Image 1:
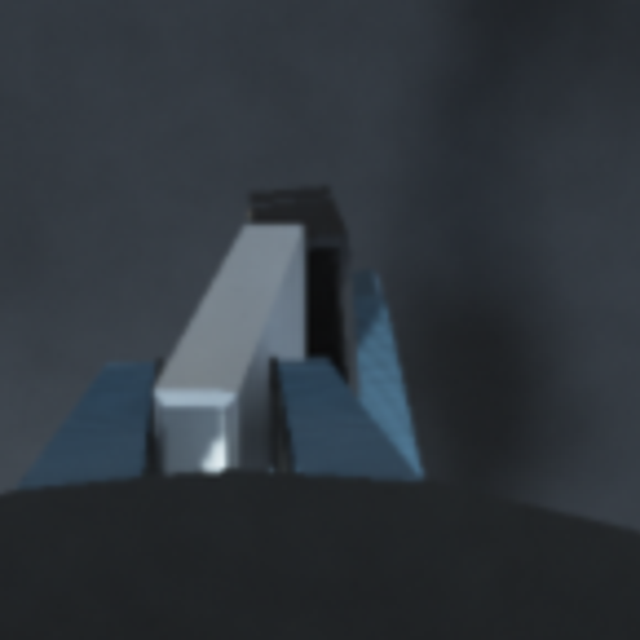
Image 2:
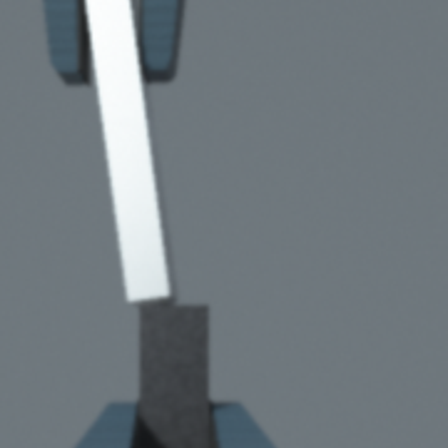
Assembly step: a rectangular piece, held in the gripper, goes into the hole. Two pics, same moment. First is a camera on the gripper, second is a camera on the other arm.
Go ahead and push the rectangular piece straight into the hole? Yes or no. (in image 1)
No. Swing the rectangular piece's tail end 8° to the right, pivoting on its tip. Turn it 4° anticlockwise, as seen from its tail end. Move the rectangular piece 4.1 mm to the right and 4.0 mm toward the bottom of the picture. Then guide it straight in.

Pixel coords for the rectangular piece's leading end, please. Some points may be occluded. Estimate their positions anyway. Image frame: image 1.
(275, 293)

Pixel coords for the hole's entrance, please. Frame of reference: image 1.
(308, 324)

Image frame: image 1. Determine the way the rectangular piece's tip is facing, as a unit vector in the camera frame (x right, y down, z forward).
[0.14, -0.25, 0.96]

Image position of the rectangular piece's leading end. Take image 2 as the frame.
(155, 305)

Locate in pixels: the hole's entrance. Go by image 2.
(176, 308)

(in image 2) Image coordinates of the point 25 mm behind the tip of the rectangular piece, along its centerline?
(136, 165)

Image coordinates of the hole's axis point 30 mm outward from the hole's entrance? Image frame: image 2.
(176, 132)

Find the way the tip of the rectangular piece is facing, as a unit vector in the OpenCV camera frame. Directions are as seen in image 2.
[0.14, 0.99, 0.00]

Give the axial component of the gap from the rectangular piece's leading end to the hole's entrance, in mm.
0.6

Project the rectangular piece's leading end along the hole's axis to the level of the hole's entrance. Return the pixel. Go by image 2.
(155, 309)

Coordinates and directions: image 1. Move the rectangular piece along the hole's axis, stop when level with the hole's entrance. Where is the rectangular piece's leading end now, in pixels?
(275, 292)
